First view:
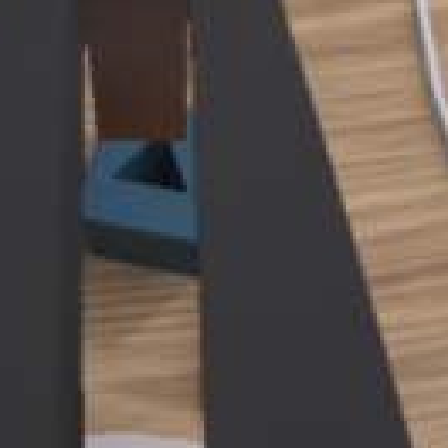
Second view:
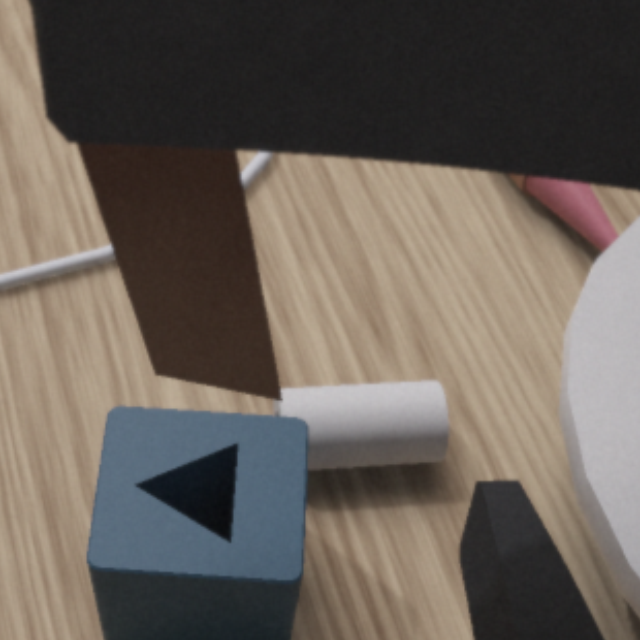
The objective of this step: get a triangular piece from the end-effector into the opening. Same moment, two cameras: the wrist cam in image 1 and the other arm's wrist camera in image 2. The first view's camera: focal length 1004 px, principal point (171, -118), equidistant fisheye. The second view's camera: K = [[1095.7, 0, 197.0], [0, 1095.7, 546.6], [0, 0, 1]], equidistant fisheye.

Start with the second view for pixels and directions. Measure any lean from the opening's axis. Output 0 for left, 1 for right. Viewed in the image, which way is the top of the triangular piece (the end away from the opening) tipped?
0
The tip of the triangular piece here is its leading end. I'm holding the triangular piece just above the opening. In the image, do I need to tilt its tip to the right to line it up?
No
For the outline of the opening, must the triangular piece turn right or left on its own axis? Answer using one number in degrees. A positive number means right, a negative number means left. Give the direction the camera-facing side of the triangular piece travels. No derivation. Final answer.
-14.2
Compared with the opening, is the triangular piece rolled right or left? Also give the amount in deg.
Right, 14.2 degrees
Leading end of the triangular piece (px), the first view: (141, 120)
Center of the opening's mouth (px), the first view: (154, 165)
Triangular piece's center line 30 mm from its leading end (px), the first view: (137, 21)
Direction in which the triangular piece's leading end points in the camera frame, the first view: [0.00, 0.72, 0.69]
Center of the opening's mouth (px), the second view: (201, 489)
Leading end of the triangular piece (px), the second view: (230, 357)
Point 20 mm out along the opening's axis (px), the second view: (201, 412)
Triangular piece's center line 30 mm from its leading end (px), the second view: (187, 178)
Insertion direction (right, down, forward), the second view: [0.00, 0.46, 0.89]
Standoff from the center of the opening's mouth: 32.7 mm
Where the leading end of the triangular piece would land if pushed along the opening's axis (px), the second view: (225, 492)
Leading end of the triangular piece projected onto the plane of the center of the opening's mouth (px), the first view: (149, 179)
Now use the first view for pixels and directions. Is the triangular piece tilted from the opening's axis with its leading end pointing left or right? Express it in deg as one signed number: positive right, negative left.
-2.7
